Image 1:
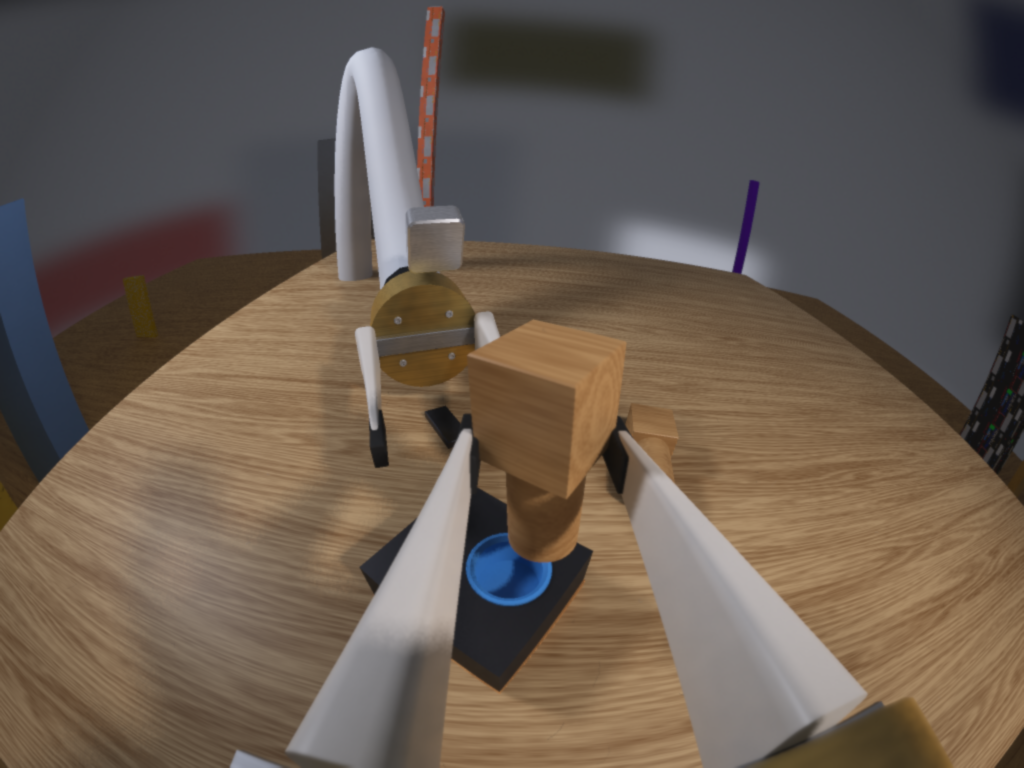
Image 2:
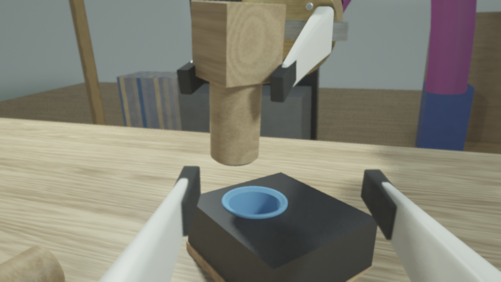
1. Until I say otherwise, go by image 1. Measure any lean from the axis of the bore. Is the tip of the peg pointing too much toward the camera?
Yes
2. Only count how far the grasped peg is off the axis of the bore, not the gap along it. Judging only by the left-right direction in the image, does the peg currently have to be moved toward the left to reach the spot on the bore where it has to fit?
Yes
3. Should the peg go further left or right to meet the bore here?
left
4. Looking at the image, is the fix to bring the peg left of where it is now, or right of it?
The fix is to bring it left.
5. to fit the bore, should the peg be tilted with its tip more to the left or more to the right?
left
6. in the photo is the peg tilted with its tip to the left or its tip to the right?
right
